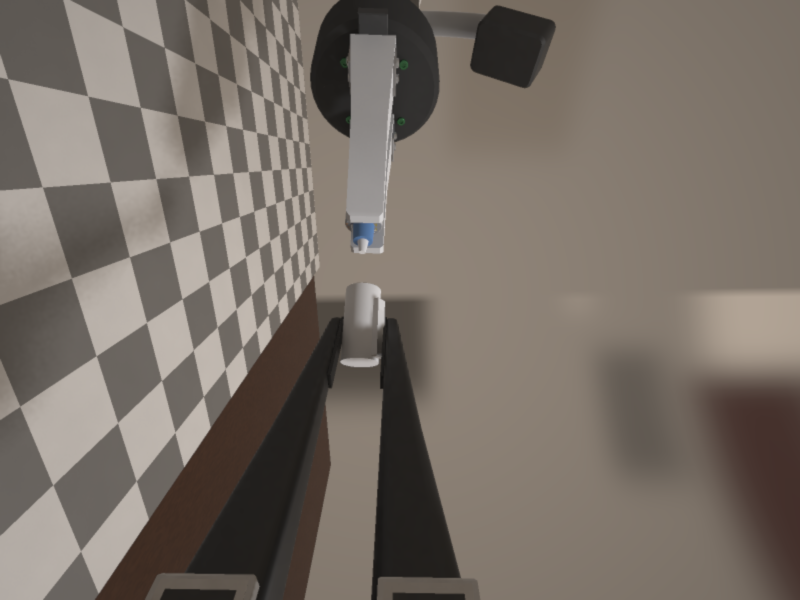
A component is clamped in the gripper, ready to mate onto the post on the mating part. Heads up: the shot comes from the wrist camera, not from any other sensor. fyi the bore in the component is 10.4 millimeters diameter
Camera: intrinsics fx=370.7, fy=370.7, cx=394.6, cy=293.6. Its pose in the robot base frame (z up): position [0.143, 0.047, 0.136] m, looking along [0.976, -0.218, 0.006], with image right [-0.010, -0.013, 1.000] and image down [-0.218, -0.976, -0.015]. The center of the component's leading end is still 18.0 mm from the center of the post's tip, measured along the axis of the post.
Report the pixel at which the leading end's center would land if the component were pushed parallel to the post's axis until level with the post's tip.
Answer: (365, 252)

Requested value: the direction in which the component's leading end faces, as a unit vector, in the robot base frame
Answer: [0.60, 0.80, 0.03]

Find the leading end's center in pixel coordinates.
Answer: (363, 289)

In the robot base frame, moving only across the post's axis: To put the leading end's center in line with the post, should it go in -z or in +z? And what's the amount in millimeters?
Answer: -z, 1.4 mm

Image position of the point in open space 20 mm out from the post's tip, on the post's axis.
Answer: (359, 294)

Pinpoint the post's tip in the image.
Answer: (362, 252)

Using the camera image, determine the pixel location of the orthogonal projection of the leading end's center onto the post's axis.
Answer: (360, 289)

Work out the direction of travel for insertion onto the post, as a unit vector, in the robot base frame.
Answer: [0.60, 0.80, 0.03]

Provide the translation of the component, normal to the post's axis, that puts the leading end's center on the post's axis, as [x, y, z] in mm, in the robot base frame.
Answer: [0.2, -0.1, -1.4]

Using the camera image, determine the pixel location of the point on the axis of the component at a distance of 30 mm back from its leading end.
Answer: (359, 361)
